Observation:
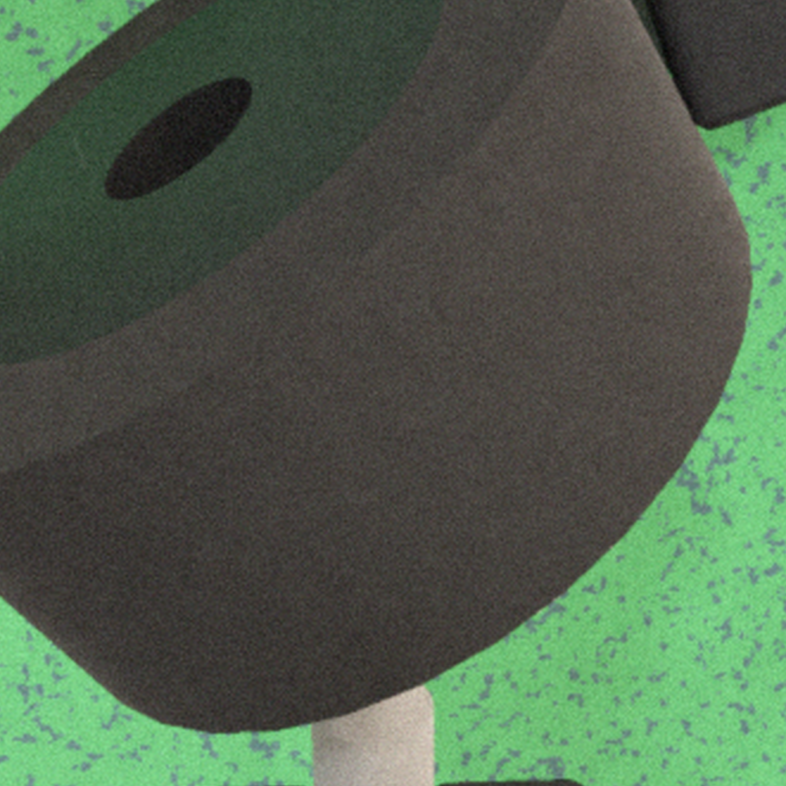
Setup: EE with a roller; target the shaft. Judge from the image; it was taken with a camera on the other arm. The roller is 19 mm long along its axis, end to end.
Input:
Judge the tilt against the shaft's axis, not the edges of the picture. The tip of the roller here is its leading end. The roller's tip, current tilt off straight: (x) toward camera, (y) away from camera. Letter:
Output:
y
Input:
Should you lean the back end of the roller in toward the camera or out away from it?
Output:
away
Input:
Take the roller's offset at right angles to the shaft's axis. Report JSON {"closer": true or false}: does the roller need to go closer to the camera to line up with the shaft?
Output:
{"closer": true}
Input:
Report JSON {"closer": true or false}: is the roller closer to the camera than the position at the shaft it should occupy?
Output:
{"closer": false}
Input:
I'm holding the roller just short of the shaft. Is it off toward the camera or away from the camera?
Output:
It's off away from the camera.
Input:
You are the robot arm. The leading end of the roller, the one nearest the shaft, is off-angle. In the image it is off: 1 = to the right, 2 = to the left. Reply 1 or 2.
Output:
1
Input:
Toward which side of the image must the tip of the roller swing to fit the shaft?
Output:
Left
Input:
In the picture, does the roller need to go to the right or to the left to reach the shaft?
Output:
It needs to go to the left.
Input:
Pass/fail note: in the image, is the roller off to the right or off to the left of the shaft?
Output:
Off to the right
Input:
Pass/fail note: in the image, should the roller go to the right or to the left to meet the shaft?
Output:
To the left
